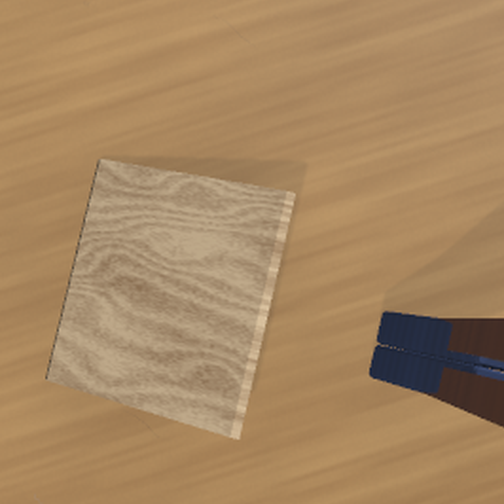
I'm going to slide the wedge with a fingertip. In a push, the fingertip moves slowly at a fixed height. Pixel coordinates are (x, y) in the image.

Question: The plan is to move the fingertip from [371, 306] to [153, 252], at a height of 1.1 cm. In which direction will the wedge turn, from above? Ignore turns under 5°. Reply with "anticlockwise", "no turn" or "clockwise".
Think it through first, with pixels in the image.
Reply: In the image, it goes mostly left.
The center of mass is at [182, 295].
The push's line passes above the center of mass.
Pushing left, above the center of mass, turns it counterclockwise.
Answer: anticlockwise
